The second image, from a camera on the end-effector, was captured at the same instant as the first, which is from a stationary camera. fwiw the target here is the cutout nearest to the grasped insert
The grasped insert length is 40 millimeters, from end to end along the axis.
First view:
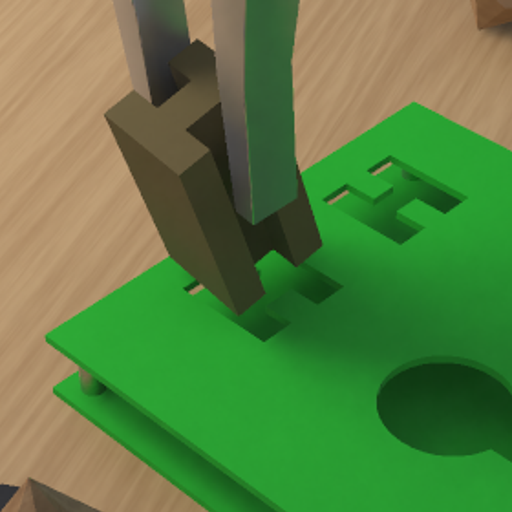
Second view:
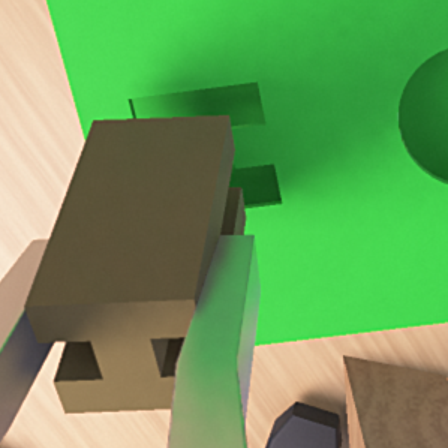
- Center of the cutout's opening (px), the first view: (263, 287)
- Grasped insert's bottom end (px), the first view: (245, 251)
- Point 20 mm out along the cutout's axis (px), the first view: (262, 201)
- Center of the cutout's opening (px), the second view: (206, 152)
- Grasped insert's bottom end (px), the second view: (173, 171)
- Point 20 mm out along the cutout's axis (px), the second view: (178, 195)
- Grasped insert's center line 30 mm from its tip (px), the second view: (139, 304)
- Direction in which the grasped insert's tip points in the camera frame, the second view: [-0.05, -0.64, 0.76]
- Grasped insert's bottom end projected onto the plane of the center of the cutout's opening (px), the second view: (182, 157)
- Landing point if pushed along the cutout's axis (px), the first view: (245, 278)
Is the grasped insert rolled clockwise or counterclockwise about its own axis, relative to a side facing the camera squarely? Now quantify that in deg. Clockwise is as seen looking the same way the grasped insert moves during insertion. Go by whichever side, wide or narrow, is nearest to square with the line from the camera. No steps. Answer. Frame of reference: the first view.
Counterclockwise, 23 degrees
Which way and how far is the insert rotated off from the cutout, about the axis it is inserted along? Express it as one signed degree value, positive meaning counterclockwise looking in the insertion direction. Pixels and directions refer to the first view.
-7°
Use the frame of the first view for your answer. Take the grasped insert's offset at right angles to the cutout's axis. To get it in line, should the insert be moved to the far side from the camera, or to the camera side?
To the camera side, 2.7 mm.
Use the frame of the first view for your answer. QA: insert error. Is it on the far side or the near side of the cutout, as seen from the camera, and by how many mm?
Far side, 2.7 mm
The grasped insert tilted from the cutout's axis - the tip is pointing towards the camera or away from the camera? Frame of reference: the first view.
Away
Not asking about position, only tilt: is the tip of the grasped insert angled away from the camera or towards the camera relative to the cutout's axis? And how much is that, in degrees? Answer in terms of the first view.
Away, 13 degrees
